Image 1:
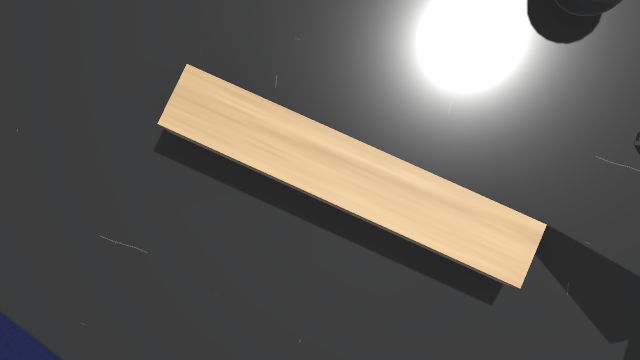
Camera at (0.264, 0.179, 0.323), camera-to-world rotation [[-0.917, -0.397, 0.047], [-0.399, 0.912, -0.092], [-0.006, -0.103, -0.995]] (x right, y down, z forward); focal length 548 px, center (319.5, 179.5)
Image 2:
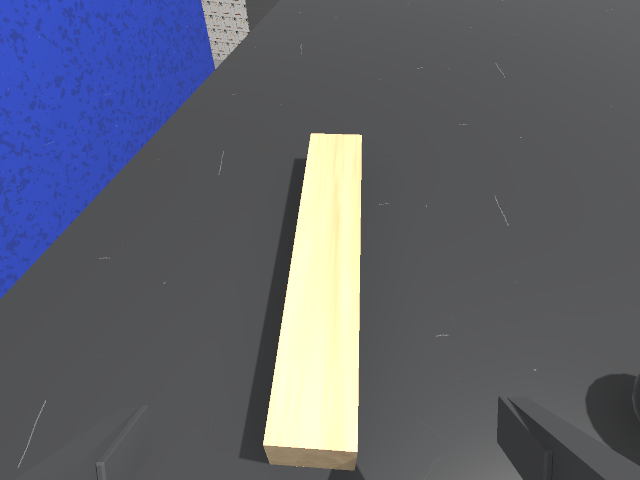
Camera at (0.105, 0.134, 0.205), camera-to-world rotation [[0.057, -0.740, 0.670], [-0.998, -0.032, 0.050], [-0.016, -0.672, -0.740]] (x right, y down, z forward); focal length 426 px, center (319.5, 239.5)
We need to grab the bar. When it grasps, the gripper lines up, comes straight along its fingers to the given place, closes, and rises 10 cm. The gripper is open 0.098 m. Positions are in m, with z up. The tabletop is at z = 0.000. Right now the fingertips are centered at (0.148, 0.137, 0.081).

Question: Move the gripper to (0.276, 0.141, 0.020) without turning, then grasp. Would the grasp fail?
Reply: No

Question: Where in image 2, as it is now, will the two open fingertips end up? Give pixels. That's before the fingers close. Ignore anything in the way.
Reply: (246, 238) and (412, 233)

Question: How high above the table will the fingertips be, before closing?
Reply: 0.020 m
